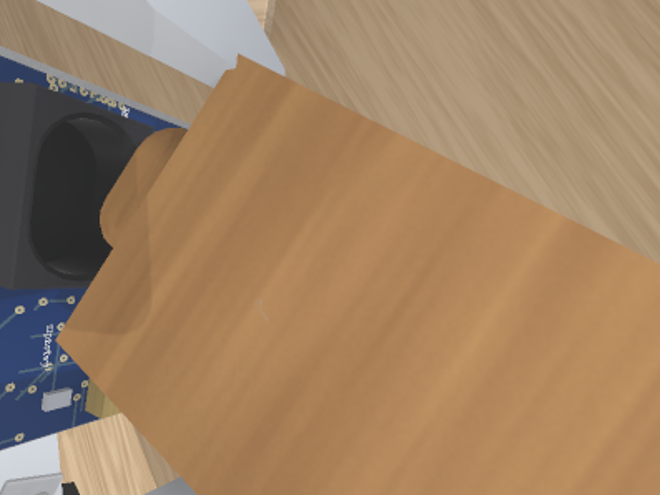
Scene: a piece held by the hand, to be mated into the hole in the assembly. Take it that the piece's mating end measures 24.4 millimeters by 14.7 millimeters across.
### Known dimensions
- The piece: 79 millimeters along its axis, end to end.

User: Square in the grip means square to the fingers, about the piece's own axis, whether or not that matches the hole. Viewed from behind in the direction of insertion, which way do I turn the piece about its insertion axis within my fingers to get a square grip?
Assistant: Anticlockwise
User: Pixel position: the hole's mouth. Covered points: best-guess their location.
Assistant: (90, 199)
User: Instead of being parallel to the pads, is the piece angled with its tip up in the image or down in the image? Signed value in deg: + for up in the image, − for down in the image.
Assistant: +31.6
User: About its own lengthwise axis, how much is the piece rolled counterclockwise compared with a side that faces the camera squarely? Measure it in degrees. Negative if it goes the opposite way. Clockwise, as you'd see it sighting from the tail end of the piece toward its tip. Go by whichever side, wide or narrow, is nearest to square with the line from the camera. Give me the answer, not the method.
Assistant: +8.3
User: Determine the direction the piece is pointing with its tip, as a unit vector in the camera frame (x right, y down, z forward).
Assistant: [-0.77, -0.53, 0.37]
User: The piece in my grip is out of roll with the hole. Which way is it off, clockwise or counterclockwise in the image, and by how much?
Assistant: Clockwise, by 11.8°.
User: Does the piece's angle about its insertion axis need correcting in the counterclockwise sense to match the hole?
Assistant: Yes.
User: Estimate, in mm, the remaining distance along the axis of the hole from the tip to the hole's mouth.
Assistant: 10.0 mm
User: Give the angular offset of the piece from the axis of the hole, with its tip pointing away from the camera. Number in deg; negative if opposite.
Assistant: -0.8
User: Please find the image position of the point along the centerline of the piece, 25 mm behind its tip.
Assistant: (250, 261)
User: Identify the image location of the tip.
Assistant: (152, 188)
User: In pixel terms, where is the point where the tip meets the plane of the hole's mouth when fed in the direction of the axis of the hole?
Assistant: (115, 182)
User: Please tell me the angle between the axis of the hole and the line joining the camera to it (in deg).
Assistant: 34.0
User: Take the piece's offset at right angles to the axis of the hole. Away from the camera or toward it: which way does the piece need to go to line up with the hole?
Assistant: toward
